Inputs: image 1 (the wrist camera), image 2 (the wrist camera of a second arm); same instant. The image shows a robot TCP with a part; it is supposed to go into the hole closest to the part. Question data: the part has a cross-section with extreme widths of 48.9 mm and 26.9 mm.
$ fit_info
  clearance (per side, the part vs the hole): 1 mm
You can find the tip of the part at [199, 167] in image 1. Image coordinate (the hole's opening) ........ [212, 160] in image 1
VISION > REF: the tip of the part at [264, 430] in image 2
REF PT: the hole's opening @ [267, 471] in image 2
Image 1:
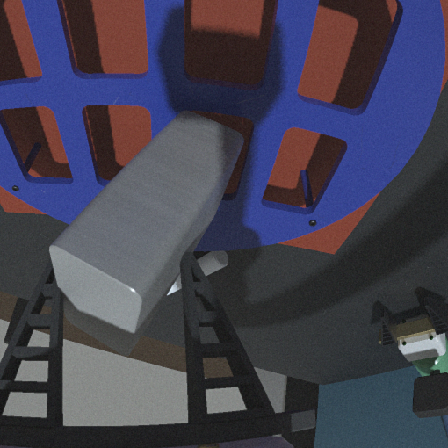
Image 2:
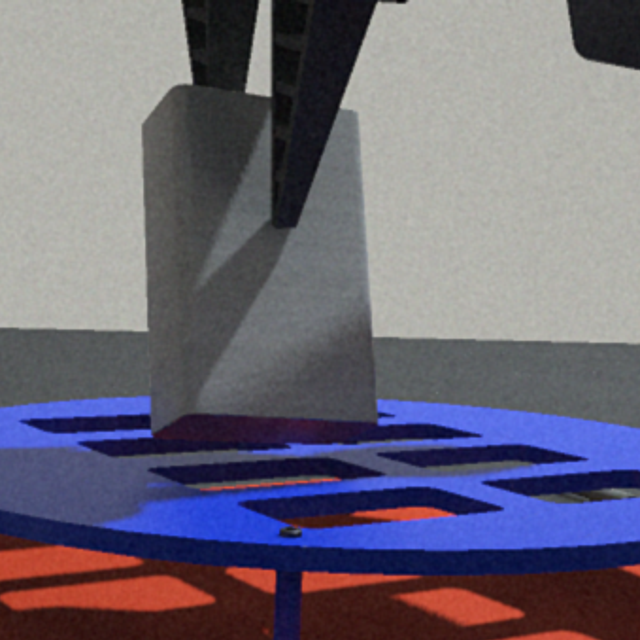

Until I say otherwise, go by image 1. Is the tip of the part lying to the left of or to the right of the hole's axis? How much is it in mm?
5.5 mm left
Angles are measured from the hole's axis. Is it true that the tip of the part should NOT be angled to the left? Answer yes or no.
no
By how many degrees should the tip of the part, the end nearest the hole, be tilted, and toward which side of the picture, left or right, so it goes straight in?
19.2° to the left
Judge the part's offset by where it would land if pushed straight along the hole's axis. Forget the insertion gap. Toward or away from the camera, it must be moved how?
Away from the camera
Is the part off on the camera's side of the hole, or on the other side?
the camera's side
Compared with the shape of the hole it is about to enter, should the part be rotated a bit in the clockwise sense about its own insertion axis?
No
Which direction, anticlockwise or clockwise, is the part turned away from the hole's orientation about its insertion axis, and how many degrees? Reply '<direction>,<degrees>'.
clockwise,6.7
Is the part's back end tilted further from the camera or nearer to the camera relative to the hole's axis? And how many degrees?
7.8° nearer
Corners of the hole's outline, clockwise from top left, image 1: [182, 109], [256, 119], [235, 202], [178, 194]
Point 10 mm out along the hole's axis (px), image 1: [212, 175]
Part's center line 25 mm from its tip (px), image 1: [174, 202]
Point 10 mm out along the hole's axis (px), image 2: [269, 428]
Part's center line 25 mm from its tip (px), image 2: [260, 327]
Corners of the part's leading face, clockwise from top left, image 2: [146, 438], [187, 413], [384, 423], [332, 446]
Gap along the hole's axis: 8.6 mm
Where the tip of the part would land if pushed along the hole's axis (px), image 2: [263, 467]
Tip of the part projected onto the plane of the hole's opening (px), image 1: [200, 154]
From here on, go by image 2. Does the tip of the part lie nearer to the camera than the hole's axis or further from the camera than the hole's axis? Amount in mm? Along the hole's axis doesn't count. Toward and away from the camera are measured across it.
6.1 mm further
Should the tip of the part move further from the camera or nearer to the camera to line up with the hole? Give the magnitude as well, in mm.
6.1 mm nearer
